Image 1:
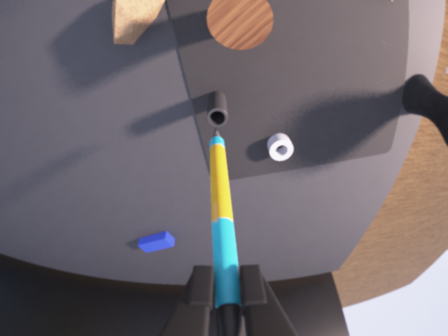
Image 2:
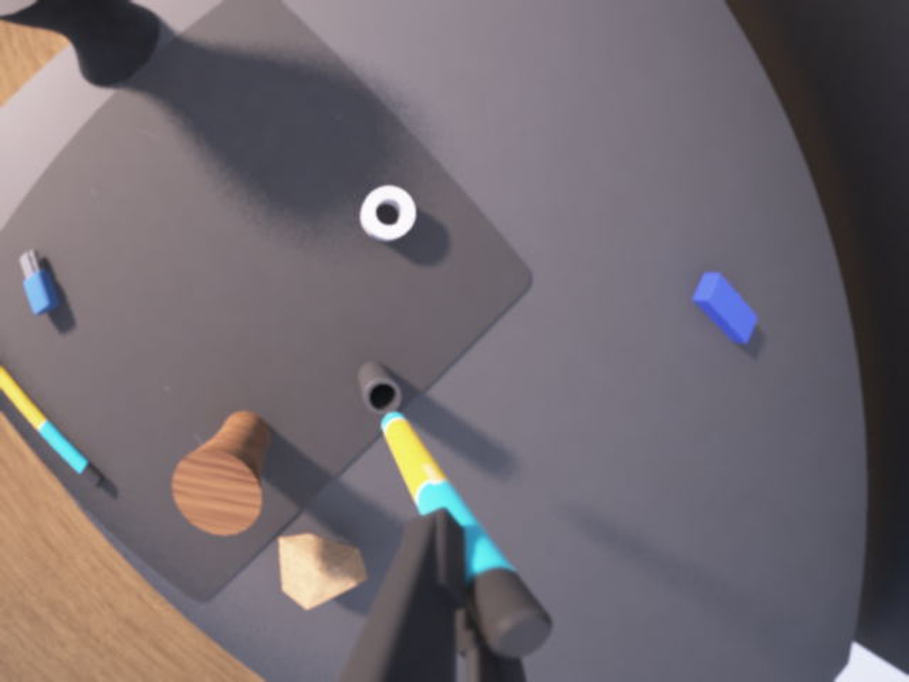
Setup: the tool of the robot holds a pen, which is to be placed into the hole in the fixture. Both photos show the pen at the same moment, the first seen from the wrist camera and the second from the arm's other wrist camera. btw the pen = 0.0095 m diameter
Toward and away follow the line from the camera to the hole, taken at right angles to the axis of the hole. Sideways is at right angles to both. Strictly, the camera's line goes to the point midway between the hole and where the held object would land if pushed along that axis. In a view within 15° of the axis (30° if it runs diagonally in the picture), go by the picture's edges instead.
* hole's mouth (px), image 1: (217, 118)
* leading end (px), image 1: (215, 129)
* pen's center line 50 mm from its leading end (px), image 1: (218, 172)
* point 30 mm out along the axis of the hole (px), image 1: (217, 135)
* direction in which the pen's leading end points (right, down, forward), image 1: [-0.06, -0.63, 0.78]
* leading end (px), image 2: (388, 413)
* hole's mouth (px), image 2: (383, 397)
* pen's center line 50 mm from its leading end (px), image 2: (409, 450)
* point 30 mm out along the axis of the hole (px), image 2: (391, 415)
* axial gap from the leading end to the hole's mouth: 21.6 mm
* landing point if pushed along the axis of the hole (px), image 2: (382, 400)
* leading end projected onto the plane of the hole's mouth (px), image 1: (215, 117)
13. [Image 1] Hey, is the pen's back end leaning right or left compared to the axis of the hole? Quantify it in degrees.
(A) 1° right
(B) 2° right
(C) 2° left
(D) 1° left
B
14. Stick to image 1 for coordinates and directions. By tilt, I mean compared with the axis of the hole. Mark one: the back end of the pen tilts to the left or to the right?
right
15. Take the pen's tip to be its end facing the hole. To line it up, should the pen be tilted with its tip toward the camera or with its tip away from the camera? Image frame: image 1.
Tilt it 2° with its tip away from the camera.
